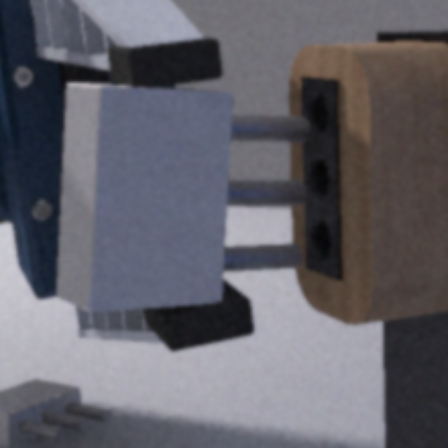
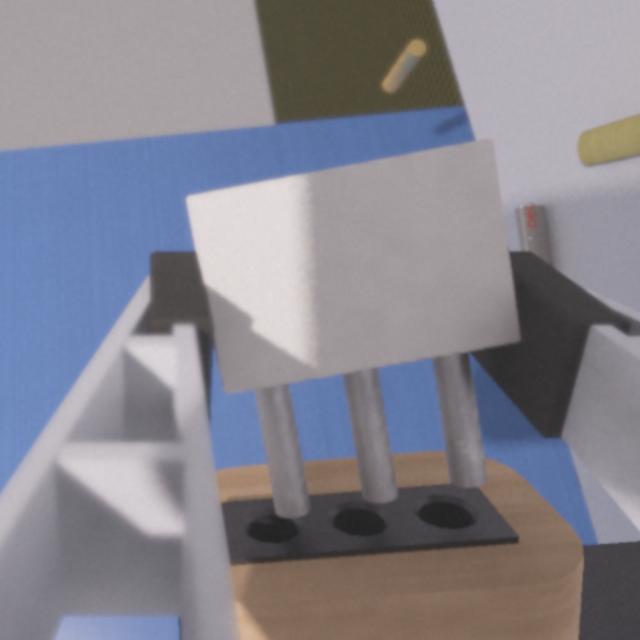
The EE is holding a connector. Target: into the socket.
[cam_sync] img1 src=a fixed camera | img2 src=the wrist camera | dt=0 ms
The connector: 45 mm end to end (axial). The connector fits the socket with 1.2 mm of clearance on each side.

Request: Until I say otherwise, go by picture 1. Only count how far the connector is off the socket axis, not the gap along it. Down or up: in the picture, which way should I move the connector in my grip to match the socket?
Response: up
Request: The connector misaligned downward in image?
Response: Yes
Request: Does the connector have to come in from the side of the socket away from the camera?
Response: Yes
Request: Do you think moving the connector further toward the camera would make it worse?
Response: No
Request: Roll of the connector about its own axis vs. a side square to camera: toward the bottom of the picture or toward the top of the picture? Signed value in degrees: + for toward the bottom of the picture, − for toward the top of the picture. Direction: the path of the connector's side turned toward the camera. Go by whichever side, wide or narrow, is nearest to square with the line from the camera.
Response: 7
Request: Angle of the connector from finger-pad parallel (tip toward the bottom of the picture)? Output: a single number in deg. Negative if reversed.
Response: 11
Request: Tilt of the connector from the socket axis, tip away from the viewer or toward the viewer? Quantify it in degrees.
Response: Away, 9°
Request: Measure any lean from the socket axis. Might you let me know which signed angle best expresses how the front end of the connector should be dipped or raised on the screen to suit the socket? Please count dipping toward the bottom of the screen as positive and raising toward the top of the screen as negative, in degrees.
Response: -4°
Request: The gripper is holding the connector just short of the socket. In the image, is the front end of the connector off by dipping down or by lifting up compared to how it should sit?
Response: down
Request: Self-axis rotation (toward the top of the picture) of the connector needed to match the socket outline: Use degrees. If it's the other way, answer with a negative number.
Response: 0
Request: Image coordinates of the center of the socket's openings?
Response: (319, 177)
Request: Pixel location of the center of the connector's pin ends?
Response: (298, 192)
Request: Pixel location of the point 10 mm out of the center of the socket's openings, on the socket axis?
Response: (271, 181)
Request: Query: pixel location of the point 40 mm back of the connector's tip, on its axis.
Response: (103, 195)
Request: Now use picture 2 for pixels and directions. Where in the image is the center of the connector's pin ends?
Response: (380, 495)
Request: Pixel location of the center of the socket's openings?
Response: (358, 518)
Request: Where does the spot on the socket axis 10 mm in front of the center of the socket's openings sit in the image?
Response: (357, 453)
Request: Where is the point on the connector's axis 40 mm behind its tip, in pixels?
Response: (333, 205)
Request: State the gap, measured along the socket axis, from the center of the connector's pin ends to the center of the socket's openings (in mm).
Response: 3.9 mm
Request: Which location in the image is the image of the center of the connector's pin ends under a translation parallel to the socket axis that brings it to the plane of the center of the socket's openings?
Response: (380, 520)
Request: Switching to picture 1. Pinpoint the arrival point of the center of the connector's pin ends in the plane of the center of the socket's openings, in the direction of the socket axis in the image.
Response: (317, 191)
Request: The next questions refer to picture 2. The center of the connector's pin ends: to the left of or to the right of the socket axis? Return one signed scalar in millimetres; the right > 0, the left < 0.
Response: 2.9
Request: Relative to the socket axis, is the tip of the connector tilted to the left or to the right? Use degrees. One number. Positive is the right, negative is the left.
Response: 8
